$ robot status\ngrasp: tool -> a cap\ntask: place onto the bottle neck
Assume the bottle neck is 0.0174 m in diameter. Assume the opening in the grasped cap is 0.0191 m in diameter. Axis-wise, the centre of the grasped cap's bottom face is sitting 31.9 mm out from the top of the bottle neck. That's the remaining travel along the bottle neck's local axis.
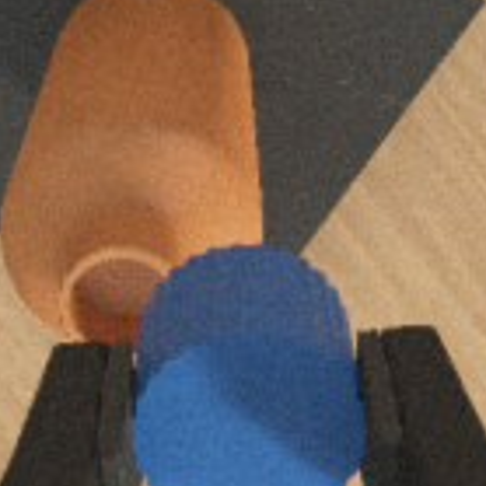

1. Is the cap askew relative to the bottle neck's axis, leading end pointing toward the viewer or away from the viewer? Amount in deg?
0 degrees
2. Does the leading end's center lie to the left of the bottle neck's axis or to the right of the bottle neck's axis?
Right
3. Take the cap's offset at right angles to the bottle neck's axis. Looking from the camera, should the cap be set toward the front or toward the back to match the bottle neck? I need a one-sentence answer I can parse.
It should be set toward the back.
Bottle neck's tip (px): (122, 307)
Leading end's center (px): (244, 338)
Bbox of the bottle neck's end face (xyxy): [57, 247, 187, 363]
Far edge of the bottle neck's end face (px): (121, 364)
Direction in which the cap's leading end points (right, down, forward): [-0.02, -0.52, 0.85]
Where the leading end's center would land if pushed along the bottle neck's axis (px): (238, 218)
